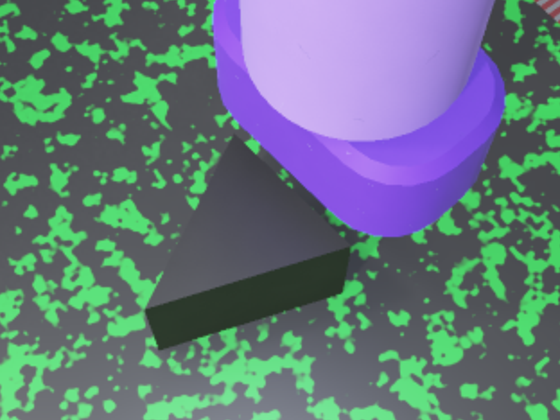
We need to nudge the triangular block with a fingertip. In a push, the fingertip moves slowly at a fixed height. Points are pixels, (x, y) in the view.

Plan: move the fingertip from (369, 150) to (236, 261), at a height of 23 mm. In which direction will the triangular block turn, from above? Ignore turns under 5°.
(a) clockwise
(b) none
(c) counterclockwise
b
